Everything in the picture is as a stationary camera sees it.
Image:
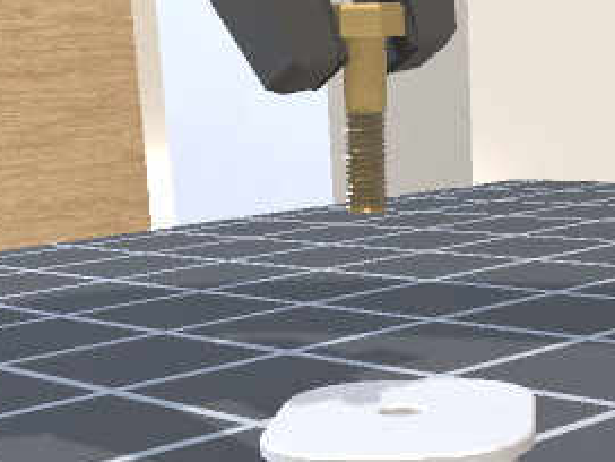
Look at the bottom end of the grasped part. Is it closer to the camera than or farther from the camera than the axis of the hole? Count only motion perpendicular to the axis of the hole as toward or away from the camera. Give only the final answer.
closer

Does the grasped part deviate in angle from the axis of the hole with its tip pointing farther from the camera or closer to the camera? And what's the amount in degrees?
2.7° farther

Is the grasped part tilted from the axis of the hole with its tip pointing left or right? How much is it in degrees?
2.2° left

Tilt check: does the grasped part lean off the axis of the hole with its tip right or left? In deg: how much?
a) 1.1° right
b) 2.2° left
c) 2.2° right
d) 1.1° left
b

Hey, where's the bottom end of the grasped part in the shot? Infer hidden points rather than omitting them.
(366, 210)

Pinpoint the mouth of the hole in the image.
(401, 409)

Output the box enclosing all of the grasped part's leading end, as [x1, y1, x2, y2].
[346, 207, 387, 213]

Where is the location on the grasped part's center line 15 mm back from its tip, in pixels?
(365, 100)

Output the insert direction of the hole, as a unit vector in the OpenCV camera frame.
[0.05, 0.96, 0.29]

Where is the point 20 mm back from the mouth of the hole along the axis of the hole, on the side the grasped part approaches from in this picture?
(395, 276)

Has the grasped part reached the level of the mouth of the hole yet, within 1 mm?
no

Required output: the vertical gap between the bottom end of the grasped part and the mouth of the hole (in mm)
30.3

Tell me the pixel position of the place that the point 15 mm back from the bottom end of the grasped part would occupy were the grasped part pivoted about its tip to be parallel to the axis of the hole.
(361, 100)

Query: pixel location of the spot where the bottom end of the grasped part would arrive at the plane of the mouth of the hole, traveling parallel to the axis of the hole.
(377, 419)

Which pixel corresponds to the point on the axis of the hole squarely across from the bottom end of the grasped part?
(392, 205)
